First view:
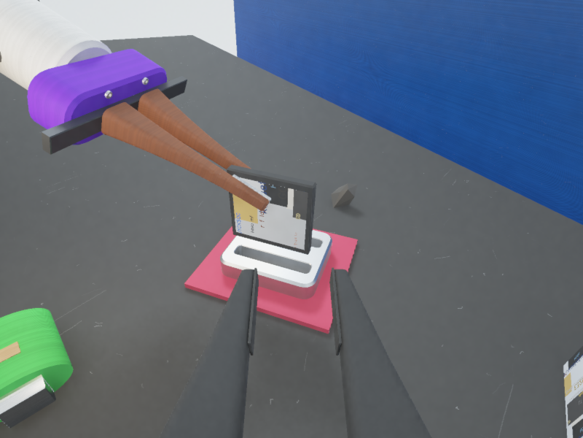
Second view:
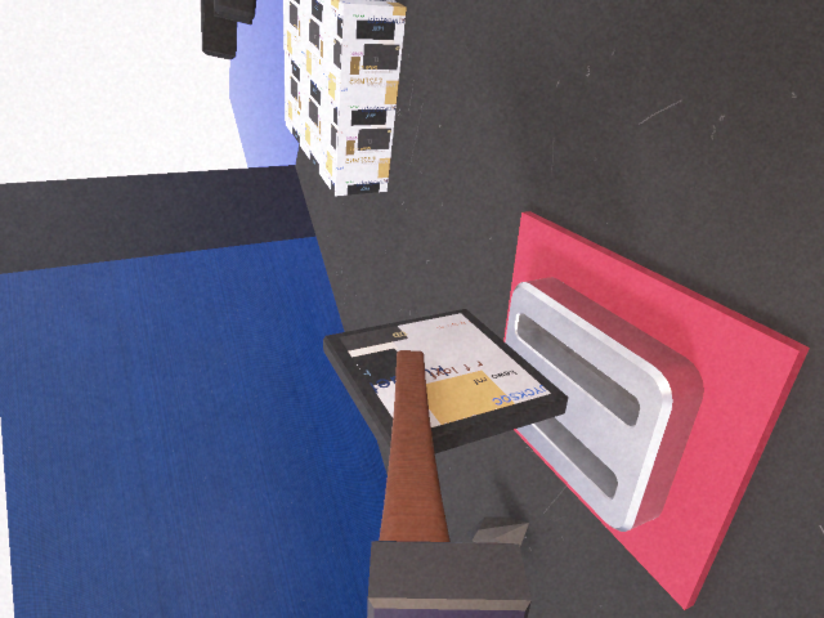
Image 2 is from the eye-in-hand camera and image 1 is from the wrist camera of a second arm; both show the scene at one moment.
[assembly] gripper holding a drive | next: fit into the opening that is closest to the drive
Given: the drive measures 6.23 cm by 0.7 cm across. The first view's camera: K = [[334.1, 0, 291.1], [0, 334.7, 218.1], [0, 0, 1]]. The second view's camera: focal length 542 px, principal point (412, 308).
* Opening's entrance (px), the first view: (272, 258)
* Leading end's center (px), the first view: (271, 242)
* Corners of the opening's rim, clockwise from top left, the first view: (239, 244), (312, 264), (308, 274), (232, 252)
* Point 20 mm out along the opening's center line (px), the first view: (271, 240)
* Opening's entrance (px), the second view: (568, 363)
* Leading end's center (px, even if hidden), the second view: (511, 354)
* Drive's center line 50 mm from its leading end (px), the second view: (380, 386)
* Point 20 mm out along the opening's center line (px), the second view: (525, 375)
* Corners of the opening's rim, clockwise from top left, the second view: (518, 310), (640, 402), (632, 430), (514, 334)
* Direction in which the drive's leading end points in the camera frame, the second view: [0.90, -0.17, 0.40]
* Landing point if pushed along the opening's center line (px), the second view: (567, 340)
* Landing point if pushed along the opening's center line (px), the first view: (271, 266)
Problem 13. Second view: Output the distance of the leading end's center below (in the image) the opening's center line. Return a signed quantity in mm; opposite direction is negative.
-8
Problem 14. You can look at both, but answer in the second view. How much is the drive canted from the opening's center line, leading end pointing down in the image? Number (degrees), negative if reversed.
0
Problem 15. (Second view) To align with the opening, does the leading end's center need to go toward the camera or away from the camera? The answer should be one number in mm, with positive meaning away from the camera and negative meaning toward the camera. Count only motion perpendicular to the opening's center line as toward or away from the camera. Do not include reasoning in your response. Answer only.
3
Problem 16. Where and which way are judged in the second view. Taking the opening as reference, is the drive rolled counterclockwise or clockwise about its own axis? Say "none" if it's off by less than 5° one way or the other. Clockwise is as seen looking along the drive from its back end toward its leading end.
none
